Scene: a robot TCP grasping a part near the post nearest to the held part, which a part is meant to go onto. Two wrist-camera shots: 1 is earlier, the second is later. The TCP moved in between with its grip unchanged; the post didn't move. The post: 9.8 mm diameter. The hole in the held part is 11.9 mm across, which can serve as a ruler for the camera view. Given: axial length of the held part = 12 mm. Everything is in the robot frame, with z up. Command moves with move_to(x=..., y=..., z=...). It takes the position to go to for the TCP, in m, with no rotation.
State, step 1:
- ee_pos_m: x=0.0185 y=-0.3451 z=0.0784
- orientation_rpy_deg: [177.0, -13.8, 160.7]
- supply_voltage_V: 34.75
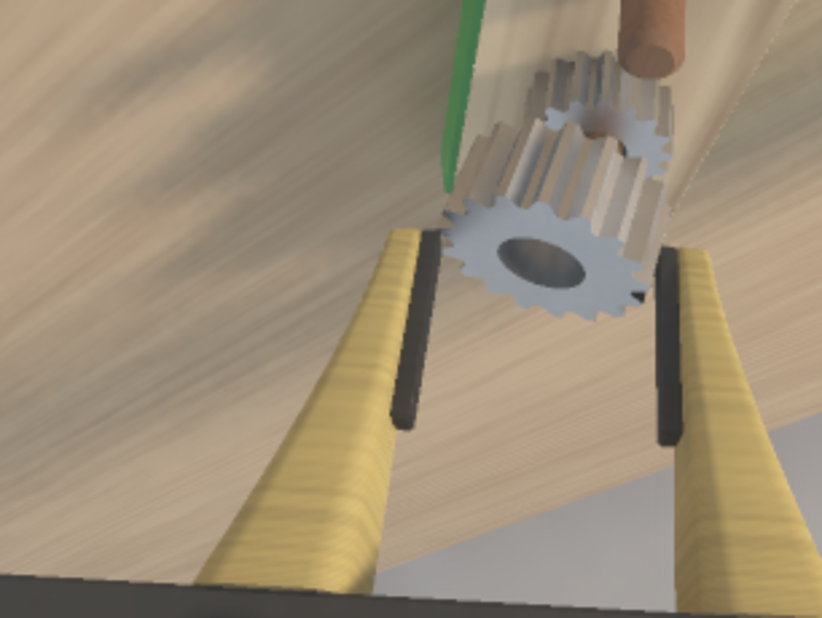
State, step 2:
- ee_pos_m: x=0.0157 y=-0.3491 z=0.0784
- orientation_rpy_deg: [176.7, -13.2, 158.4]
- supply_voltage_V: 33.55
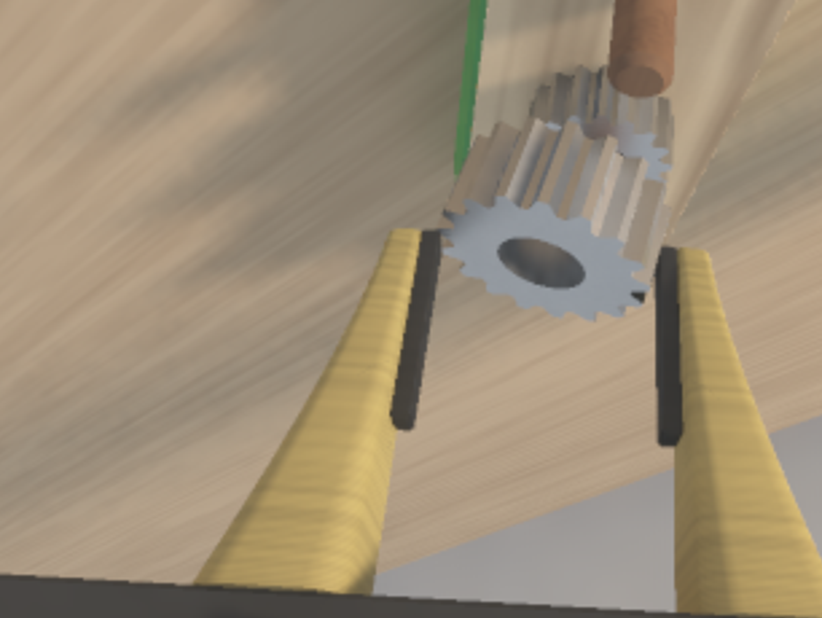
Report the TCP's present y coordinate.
-0.3491 m

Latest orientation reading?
[176.7, -13.2, 158.4]
